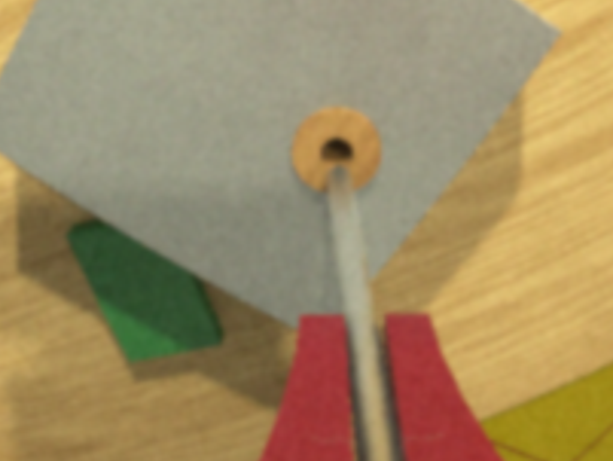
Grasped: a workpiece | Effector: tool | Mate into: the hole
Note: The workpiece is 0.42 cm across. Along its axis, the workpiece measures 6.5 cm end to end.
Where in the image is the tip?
(338, 176)
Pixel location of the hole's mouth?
(336, 153)
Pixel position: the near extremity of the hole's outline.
(335, 137)
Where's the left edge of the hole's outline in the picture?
(319, 154)
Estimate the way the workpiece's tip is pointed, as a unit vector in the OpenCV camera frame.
[-0.04, -0.28, 0.96]
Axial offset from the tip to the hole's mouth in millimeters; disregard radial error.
1.2 mm
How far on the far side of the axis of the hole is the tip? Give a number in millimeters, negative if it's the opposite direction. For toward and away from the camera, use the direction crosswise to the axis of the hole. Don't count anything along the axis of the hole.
3.7
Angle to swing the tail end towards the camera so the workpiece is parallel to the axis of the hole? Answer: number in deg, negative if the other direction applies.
2
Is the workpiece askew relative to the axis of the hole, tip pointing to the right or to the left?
left
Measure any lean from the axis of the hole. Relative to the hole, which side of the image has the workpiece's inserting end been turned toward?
Left
